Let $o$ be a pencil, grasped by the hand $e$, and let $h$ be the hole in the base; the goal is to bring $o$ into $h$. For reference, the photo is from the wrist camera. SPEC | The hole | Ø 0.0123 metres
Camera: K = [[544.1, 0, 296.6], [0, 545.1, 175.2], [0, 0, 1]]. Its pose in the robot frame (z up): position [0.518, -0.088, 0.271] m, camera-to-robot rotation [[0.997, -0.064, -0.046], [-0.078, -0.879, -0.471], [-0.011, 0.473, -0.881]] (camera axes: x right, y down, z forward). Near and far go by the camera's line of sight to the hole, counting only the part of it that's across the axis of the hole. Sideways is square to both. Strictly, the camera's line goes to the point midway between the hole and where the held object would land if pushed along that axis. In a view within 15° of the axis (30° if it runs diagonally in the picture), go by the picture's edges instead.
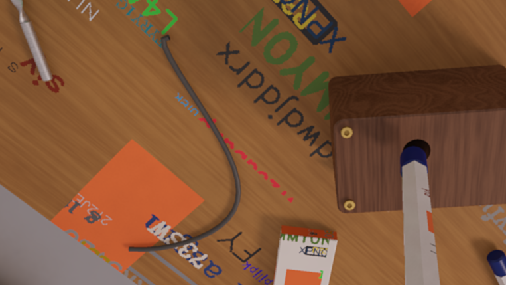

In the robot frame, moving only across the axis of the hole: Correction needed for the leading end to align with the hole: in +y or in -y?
-y
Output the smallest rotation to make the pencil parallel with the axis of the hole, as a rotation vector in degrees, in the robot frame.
[0, 8, 0]
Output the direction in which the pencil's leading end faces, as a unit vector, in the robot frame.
[0.14, 0.00, -0.99]
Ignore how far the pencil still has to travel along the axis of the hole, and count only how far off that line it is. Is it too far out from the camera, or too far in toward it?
Too far in toward the camera, 2.3 mm.
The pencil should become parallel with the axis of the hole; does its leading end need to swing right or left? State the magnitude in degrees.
Left, 8 deg
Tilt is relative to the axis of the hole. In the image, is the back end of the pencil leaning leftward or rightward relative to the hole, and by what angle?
Leftward, 8°
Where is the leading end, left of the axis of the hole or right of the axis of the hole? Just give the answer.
Left
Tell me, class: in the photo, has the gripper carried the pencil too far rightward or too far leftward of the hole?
It has carried it too far leftward.
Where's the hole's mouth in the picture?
x=416, y=151
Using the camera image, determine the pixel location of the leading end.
x=413, y=157
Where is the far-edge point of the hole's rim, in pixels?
x=421, y=163
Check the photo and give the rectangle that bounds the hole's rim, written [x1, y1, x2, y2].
[402, 139, 430, 164]
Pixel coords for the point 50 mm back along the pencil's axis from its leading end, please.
x=417, y=223
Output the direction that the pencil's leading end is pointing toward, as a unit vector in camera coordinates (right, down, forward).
[0.15, -0.48, 0.86]
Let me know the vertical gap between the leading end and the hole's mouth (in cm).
0.76 cm
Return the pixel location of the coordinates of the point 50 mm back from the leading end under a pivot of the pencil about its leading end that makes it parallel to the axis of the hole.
x=439, y=222
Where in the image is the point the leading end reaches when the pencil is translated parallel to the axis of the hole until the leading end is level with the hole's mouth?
x=409, y=149
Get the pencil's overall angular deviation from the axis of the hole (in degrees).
8 deg
